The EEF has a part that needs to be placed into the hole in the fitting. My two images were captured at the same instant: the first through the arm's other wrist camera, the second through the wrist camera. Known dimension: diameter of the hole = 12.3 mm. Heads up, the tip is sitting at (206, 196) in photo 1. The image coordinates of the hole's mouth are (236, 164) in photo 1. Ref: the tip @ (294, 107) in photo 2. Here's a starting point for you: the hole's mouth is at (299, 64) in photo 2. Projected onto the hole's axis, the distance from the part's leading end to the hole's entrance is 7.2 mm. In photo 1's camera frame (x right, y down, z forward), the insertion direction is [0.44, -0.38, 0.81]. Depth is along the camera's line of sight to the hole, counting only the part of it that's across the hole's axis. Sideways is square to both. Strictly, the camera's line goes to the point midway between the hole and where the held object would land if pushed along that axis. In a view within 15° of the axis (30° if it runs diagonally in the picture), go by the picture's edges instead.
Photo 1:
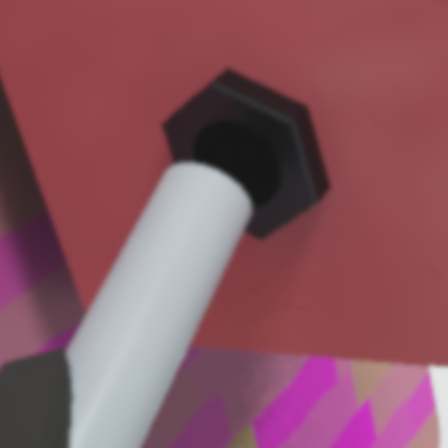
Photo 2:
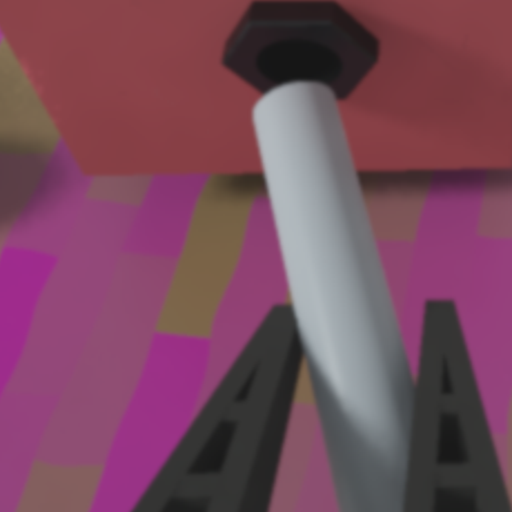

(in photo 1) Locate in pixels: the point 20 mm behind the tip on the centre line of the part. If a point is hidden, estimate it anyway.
(133, 339)
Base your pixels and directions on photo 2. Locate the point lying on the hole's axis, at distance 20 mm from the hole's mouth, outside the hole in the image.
(281, 190)
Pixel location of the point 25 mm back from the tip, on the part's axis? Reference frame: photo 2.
(334, 268)
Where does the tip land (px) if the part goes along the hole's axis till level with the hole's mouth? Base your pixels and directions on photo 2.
(300, 65)
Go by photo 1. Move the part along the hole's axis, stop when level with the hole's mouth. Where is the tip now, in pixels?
(236, 165)
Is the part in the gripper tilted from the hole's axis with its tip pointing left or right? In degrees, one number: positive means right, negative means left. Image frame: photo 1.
-14
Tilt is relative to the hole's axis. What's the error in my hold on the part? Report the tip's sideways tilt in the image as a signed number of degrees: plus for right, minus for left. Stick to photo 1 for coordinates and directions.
-14°
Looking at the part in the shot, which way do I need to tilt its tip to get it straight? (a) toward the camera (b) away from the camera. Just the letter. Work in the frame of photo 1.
b
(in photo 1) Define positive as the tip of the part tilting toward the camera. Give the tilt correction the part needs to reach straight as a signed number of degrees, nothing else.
-11
